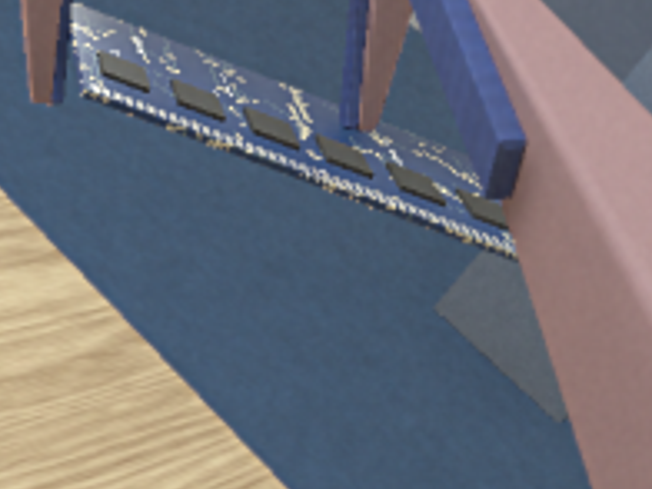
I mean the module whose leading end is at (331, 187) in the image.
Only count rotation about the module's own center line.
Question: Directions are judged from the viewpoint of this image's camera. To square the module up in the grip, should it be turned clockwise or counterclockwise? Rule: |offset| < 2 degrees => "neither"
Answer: Counterclockwise
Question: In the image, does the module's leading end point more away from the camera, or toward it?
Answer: Toward
